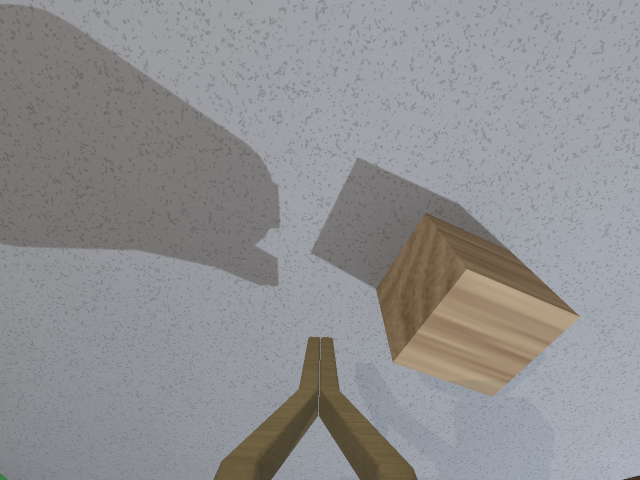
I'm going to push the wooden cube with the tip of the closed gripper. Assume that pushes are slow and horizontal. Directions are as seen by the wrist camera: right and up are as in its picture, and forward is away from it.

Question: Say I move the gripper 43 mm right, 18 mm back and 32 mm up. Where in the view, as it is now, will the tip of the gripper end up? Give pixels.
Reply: [441, 278]

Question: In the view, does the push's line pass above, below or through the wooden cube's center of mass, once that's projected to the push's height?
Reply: Above it

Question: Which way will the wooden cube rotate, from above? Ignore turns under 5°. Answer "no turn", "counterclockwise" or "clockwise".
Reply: clockwise

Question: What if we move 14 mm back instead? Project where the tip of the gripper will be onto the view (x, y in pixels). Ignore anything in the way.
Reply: [320, 365]
